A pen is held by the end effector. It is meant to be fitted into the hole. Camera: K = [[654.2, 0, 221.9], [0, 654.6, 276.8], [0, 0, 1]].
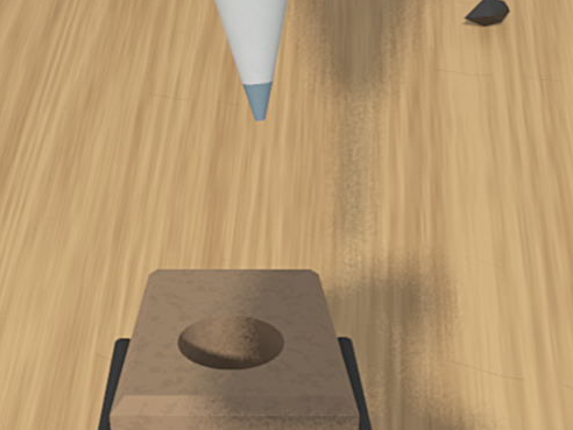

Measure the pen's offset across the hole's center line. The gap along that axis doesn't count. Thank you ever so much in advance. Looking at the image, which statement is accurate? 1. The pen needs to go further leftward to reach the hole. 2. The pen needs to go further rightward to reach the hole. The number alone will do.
1
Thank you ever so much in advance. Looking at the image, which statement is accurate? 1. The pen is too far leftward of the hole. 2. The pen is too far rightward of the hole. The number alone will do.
2
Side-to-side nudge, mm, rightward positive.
-3.1 mm
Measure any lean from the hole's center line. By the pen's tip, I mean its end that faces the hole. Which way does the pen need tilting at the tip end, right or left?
Left
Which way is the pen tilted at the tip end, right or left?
Right
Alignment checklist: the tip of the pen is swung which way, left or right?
right
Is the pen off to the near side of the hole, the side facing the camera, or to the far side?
near
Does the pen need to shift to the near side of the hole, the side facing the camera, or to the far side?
far
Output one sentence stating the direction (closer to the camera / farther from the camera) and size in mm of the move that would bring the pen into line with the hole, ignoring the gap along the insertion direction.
Move it 3.0 mm farther from the camera.
